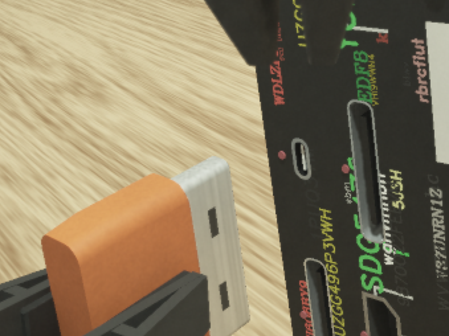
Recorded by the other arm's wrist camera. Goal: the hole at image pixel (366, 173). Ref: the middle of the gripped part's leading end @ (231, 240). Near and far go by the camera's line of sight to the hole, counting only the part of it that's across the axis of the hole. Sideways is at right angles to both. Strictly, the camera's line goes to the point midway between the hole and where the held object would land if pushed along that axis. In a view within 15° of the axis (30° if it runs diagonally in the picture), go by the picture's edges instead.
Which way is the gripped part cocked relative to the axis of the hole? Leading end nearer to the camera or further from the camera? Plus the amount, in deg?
4 deg nearer
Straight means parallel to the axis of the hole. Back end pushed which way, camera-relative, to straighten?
Toward the camera.
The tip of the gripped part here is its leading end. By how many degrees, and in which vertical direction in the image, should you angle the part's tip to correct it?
4° up
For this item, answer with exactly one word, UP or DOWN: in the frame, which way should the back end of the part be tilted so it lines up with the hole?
DOWN
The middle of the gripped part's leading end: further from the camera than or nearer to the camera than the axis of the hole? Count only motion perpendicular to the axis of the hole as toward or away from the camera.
nearer
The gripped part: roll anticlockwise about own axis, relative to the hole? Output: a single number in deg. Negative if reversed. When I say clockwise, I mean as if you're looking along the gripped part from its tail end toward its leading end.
-1
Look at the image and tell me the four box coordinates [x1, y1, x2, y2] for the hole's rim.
[350, 102, 383, 240]
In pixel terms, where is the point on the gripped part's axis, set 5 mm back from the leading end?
(211, 254)
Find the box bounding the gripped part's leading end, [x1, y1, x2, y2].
[209, 153, 252, 324]
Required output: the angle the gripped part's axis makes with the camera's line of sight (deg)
58
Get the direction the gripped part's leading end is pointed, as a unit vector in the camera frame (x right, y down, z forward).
[0.61, -0.27, 0.74]
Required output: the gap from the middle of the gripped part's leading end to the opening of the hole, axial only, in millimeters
44.4
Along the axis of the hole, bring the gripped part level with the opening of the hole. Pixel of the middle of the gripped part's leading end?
(362, 140)
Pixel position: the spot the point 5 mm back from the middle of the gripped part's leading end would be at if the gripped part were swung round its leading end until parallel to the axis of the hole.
(213, 254)
